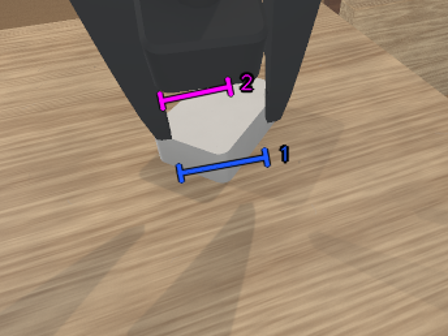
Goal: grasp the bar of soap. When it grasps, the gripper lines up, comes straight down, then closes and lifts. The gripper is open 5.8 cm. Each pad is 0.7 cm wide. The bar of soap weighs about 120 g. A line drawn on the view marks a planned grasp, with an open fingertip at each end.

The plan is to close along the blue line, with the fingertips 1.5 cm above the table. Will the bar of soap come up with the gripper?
No.
